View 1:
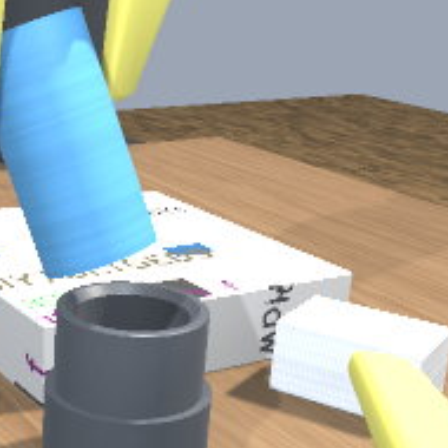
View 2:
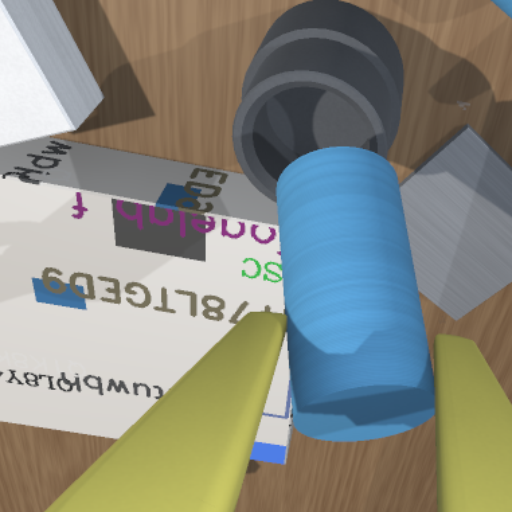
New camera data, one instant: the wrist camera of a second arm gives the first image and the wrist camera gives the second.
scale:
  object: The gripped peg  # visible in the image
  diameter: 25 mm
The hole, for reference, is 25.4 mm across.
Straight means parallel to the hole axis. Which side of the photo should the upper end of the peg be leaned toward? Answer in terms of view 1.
The right.
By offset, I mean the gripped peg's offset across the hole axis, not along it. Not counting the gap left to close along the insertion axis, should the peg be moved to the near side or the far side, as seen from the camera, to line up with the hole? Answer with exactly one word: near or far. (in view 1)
far
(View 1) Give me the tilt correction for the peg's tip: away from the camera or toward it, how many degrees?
Away from the camera, 7°
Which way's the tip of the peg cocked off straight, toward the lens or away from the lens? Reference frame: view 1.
Toward
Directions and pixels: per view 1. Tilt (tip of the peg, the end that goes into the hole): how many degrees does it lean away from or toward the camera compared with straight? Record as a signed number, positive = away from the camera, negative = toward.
-7°
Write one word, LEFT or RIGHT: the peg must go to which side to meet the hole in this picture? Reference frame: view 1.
RIGHT
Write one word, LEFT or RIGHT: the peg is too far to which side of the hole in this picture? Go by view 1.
LEFT
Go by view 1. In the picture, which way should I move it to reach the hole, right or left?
right
